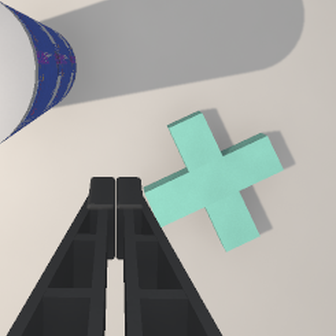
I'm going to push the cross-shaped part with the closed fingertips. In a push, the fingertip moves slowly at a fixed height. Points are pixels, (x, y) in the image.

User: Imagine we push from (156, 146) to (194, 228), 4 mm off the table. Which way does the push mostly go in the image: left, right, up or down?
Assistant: down

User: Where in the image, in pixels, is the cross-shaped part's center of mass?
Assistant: (211, 178)

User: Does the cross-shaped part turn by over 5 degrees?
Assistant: Yes.
